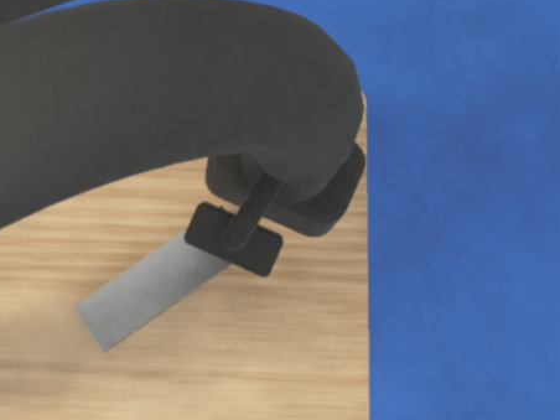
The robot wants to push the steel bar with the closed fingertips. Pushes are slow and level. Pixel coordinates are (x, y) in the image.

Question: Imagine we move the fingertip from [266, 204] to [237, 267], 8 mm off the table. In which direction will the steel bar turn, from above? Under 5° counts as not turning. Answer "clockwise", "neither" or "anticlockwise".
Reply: clockwise
